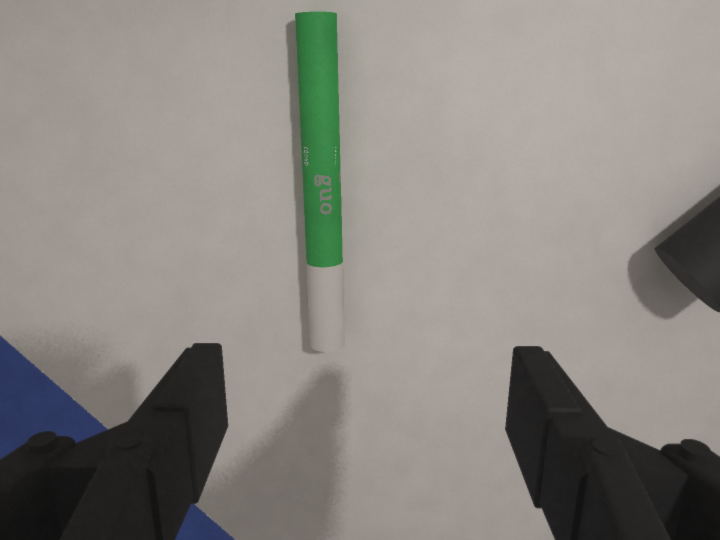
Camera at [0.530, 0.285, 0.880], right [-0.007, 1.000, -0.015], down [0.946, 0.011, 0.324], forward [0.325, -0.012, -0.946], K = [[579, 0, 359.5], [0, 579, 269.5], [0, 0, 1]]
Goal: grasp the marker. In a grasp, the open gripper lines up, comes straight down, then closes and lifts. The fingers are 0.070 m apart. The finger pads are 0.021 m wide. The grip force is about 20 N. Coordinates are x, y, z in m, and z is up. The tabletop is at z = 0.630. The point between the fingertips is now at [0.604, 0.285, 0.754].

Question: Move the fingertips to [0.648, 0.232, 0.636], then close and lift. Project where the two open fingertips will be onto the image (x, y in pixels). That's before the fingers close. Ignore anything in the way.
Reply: [179, 336] and [328, 338]

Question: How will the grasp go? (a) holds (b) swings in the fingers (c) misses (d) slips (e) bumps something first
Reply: e

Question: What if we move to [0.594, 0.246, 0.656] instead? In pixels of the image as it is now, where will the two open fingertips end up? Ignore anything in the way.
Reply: [183, 238] and [357, 239]

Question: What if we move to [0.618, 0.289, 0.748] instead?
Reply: [249, 419] and [514, 423]

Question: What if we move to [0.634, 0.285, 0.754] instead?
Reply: [233, 483] and [498, 486]

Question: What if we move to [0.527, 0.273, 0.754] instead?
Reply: [143, 51] and [485, 52]
